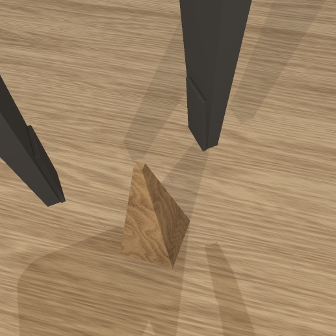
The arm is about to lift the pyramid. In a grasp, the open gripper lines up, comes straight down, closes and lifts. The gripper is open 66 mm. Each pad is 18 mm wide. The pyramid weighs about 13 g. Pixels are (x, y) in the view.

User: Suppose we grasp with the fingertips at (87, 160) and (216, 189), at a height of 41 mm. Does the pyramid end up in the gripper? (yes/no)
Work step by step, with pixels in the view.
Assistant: Way in: clear.
The fingers overlap it by 15 mm from their tips.
Width at the pads: 12 mm
Once gripped, the pads press on it about 10° from head-on.
Weight: about 13 g
Center of mass: (152, 220), 5 mm horizontally from the middle of where it's gripped
The pads can hold that.
Answer: yes
